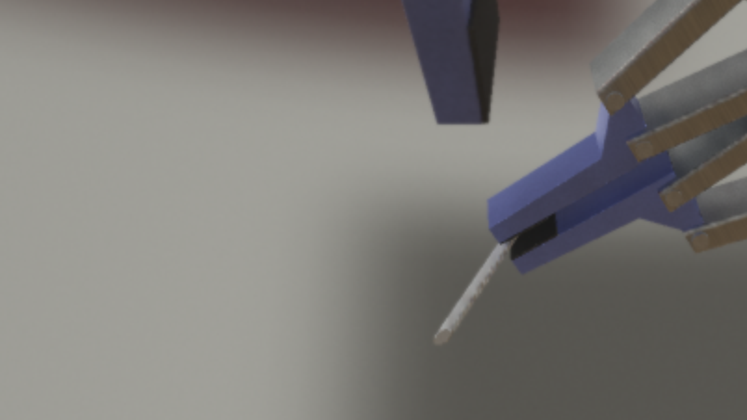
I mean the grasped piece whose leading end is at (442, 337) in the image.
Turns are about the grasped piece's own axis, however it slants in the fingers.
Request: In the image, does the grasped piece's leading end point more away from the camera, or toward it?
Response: toward
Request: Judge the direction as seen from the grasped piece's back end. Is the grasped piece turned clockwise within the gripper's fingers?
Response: yes
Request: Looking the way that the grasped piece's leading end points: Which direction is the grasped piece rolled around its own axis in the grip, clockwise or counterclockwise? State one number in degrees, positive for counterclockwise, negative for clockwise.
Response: -23
